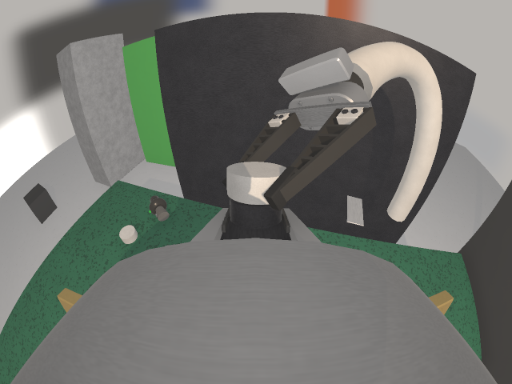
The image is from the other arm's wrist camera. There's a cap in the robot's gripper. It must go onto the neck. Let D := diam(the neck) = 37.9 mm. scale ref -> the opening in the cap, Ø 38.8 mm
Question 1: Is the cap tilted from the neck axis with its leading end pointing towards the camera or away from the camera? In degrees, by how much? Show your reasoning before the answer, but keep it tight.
If it were straight, the cap would be seen about 76° from end-on
It's seen about 69° from end-on
Its back end leans 76 - 69 = 7° towards the camera, so its leading end points away from the camera
=> Away, 7°
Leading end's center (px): (256, 192)
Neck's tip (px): (256, 197)
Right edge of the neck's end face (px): (281, 197)
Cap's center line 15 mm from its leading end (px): (257, 171)
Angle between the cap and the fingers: 56°
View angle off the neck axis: 75°
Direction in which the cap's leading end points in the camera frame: [-0.03, 0.93, 0.36]
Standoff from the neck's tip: 4.3 mm
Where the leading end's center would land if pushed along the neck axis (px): (256, 198)
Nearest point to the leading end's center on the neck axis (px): (256, 191)
